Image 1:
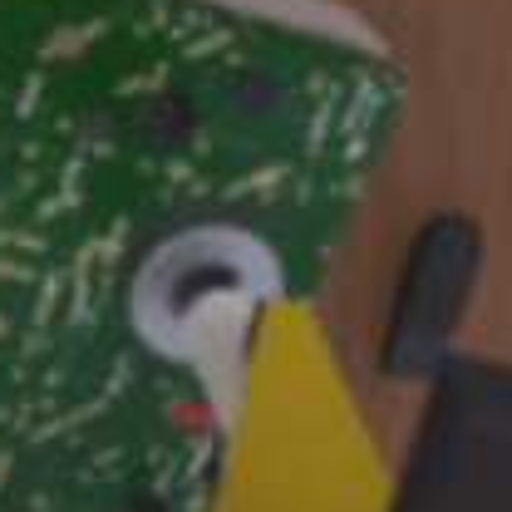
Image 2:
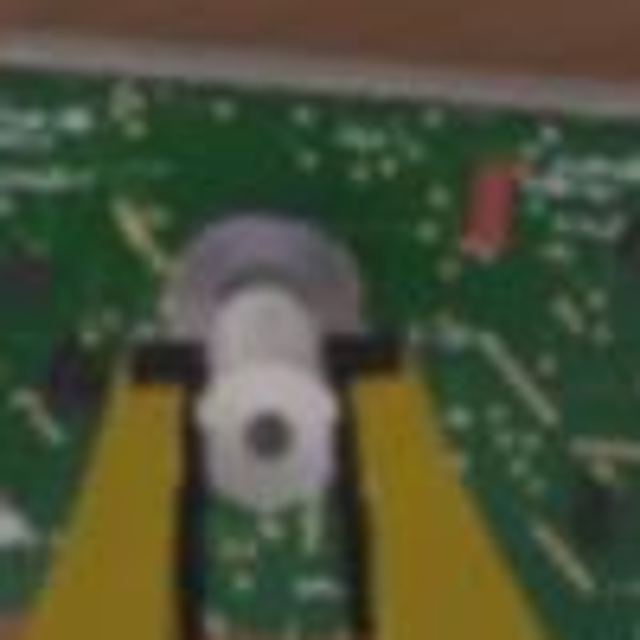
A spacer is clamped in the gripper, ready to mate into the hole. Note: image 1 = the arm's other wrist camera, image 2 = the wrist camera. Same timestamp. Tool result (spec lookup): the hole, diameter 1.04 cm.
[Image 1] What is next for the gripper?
It's lined up and straight, so guide it straight in.
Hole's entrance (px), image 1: (208,298)
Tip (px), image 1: (218,320)
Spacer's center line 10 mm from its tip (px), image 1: (235,360)
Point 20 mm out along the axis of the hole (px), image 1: (242,378)
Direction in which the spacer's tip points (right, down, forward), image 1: [-0.26, -0.33, 0.91]
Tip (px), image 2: (264,331)
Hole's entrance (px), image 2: (263,315)
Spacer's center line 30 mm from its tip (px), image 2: (268,430)
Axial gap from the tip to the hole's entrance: 6.1 mm
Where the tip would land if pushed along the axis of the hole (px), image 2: (263,315)
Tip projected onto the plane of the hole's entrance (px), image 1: (208,298)

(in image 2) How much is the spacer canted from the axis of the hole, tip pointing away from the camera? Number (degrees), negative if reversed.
0
